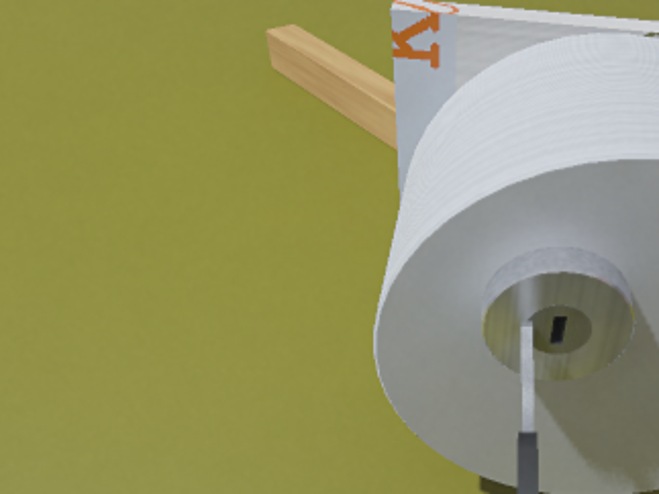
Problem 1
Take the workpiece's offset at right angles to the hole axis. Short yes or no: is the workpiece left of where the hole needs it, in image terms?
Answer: Yes
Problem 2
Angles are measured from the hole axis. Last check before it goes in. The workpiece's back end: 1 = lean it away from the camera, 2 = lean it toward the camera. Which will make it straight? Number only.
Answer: 2
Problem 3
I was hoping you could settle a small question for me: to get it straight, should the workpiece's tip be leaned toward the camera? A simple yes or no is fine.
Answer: No
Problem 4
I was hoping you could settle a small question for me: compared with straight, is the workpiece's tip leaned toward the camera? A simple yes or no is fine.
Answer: Yes
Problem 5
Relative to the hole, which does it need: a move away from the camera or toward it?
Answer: away
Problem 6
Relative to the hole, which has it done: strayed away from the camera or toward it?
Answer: toward
